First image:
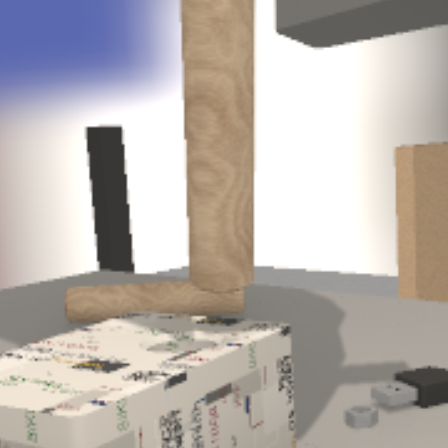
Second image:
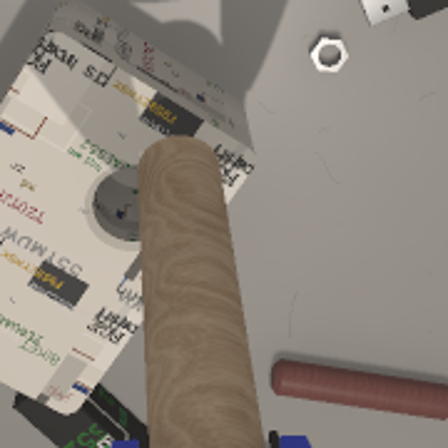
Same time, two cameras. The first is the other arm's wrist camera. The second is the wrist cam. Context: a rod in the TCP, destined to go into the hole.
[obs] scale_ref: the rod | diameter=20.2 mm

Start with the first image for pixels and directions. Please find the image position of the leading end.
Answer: (221, 281)
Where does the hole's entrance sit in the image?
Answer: (182, 341)
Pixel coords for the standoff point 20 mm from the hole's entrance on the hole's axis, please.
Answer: (177, 274)
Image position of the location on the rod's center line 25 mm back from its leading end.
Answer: (220, 204)
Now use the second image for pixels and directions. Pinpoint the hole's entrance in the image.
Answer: (132, 208)
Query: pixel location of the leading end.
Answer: (178, 167)
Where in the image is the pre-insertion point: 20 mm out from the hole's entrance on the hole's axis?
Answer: (129, 242)
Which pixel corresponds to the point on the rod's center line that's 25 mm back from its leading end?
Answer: (184, 231)
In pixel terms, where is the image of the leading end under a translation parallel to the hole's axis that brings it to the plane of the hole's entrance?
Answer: (178, 146)
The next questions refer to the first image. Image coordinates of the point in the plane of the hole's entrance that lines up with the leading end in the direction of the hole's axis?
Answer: (224, 325)
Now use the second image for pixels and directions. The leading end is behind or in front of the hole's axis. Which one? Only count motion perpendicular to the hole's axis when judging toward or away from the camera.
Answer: in front
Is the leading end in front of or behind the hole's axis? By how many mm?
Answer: 18.2 mm in front
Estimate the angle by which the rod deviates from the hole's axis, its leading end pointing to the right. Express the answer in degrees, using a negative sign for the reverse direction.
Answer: -4
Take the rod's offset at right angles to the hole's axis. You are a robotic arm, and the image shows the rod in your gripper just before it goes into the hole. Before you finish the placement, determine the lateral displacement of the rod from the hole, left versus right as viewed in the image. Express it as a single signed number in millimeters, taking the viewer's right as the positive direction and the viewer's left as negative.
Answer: +11.2 mm
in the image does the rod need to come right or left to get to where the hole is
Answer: left
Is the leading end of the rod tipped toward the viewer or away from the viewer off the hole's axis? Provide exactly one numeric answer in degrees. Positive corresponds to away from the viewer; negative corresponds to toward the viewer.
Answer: -13
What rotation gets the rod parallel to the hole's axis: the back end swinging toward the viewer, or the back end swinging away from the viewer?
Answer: toward
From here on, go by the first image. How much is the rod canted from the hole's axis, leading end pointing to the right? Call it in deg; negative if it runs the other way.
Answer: -2
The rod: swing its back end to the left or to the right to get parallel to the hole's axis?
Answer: left
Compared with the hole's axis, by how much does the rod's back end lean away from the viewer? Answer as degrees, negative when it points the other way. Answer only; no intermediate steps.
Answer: -14
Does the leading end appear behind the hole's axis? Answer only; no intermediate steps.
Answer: yes
